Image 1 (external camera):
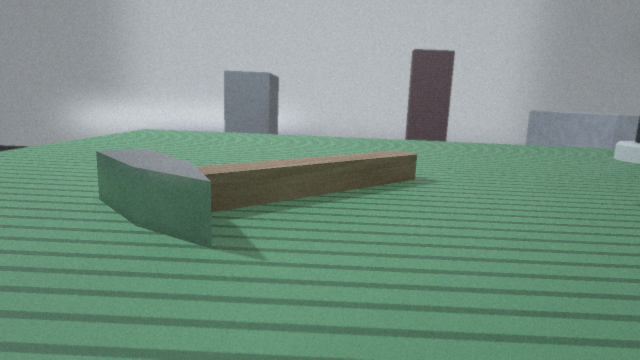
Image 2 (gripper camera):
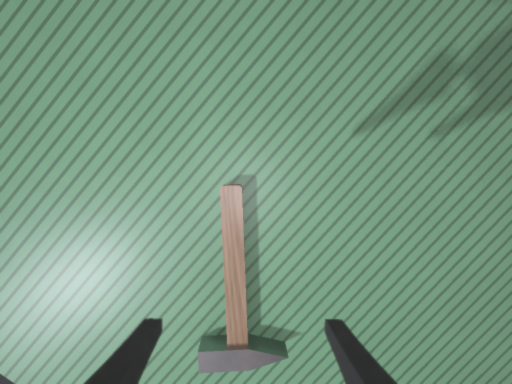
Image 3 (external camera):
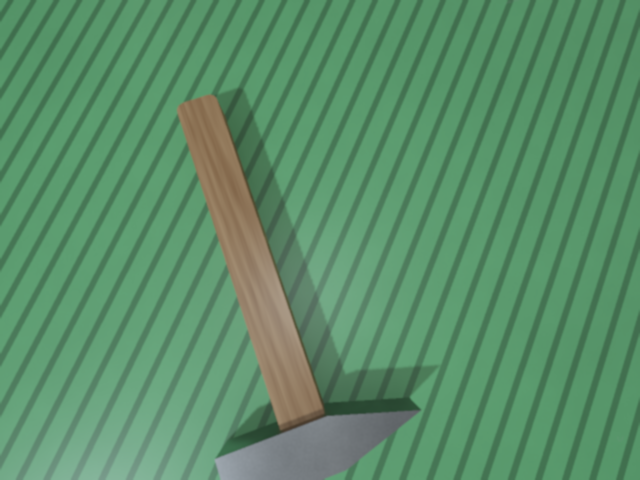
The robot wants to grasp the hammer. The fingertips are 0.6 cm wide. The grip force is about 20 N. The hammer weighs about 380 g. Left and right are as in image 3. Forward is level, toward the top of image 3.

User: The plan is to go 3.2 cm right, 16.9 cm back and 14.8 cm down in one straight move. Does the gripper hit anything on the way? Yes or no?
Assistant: No
